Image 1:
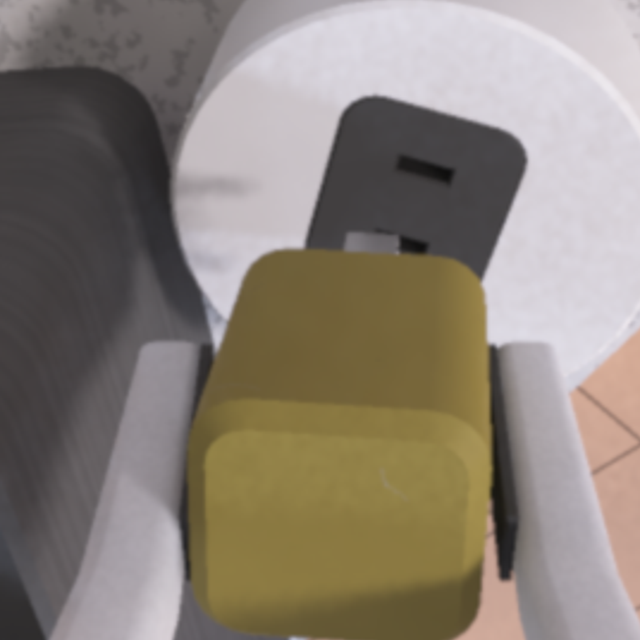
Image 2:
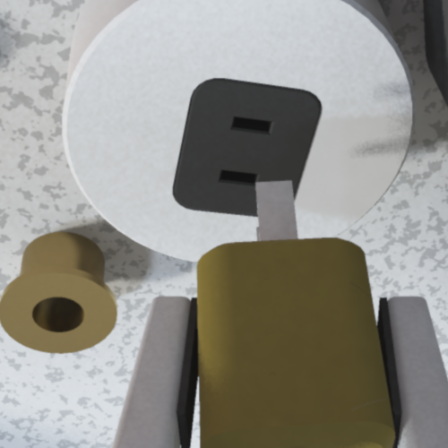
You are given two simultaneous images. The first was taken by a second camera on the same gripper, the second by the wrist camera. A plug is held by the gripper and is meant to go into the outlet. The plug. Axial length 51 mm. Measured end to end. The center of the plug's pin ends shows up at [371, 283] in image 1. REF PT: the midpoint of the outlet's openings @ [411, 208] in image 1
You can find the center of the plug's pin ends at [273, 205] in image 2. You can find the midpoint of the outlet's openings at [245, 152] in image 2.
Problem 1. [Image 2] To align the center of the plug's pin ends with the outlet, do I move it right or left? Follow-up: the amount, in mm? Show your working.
Tip at [273, 205], outlet at [245, 152]
Gap along the axis ≈ 16.9 mm
Pushed straight in, it lands at [263, 151]
Its miss has a component of 17.8 px right
Scale that way ≈ 5.12 px/mm
Offset = 17.8 / 5.12 = 3.5 mm
Final answer: left, 3.5 mm
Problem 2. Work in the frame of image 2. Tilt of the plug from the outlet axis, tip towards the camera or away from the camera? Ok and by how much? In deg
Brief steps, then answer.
If it were straight, the plug would be seen about 40° from end-on
It's seen about 51° from end-on
Its back end leans 51 - 40 = 11° away from the camera, so its tip points towards the camera
Final answer: towards, 11°
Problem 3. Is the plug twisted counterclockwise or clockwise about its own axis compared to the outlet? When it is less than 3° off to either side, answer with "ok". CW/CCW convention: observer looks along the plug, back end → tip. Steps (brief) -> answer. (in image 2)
Across its tip, its midline runs from [255, 206] to [290, 204]
Matched to the outlet, that would run from [256, 203] to [290, 207]
So it's rolled about 14° counterclockwise
Final answer: counterclockwise
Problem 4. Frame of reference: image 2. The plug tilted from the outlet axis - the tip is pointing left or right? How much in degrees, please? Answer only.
right, 4°
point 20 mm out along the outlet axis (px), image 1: [397, 301]
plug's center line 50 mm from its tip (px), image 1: [335, 535]
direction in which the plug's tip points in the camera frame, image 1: [0.08, -0.40, 0.91]
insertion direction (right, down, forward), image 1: [0.13, -0.57, 0.81]
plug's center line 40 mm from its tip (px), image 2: [291, 408]
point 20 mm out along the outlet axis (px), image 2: [255, 218]
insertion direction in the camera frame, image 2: [-0.13, -0.63, 0.77]
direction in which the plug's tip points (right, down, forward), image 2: [-0.08, -0.77, 0.63]
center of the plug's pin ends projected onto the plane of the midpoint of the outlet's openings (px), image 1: [385, 206]
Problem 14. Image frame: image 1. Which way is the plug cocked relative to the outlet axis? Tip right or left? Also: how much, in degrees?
left, 1°
